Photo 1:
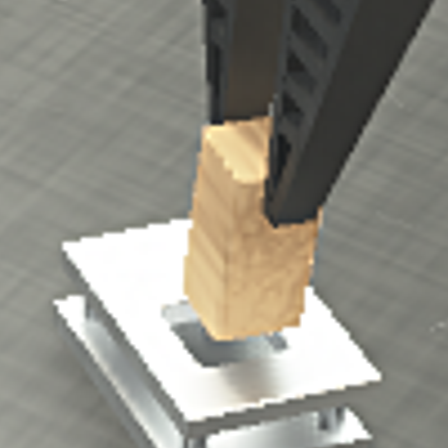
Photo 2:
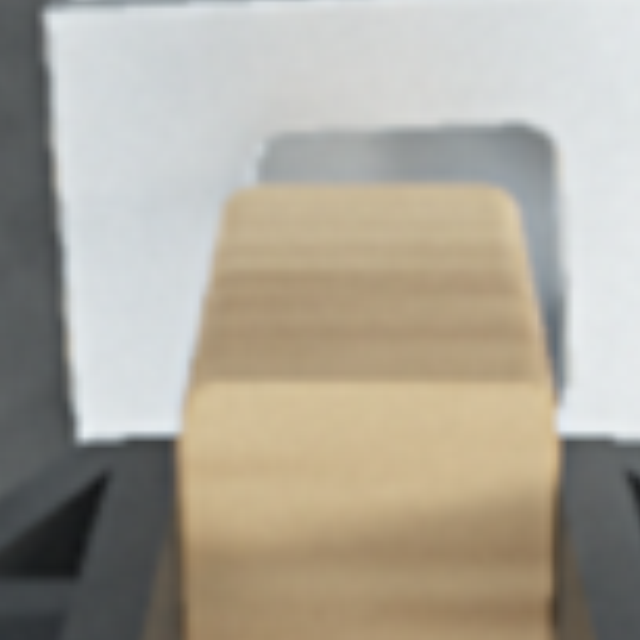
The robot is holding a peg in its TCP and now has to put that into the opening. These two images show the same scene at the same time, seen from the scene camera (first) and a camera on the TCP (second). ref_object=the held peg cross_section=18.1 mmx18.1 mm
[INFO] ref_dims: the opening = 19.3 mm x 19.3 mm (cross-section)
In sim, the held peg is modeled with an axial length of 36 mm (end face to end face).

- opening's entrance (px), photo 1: [224, 327]
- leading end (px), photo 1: [240, 306]
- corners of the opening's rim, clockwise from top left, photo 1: [155, 307], [246, 288], [293, 348], [201, 368]
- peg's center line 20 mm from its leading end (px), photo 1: [254, 221]
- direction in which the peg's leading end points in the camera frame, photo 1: [-0.05, 0.78, 0.62]
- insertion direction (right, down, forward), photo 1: [-0.05, 0.78, 0.62]
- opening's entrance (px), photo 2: [412, 278]
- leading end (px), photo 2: [368, 328]
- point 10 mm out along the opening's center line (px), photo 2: [414, 327]
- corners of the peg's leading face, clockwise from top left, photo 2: [218, 184], [518, 184], [515, 469], [221, 469]
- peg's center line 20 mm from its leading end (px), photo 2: [368, 443]
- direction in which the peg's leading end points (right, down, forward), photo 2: [0.00, -0.17, 0.99]
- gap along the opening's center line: 7.0 mm
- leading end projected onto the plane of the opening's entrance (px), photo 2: [368, 294]
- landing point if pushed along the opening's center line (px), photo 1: [235, 335]
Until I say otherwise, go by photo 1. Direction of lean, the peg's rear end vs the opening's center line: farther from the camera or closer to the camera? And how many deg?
0°
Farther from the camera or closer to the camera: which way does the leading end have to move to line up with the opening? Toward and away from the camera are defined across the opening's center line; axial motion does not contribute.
farther
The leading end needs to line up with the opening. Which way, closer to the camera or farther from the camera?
farther
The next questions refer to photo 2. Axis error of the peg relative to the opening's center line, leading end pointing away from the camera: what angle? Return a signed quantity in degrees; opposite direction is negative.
0
